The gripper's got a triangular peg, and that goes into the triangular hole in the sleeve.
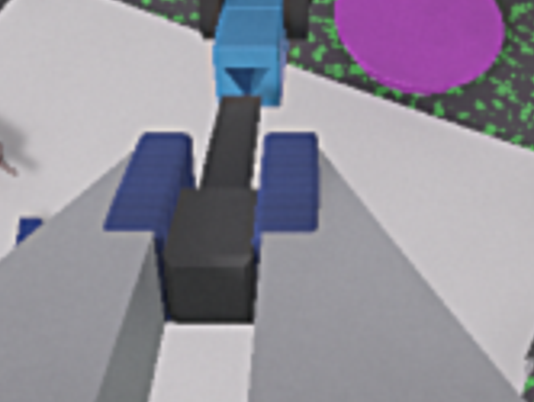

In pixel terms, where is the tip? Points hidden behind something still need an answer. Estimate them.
(242, 105)
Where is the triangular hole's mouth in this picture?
(247, 79)
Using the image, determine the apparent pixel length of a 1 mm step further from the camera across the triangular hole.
4.2
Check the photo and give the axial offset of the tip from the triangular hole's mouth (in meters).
0.0086 m
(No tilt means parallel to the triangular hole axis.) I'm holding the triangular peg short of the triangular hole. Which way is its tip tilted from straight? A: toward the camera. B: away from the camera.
B
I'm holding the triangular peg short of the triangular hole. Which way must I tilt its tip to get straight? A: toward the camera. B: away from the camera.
A
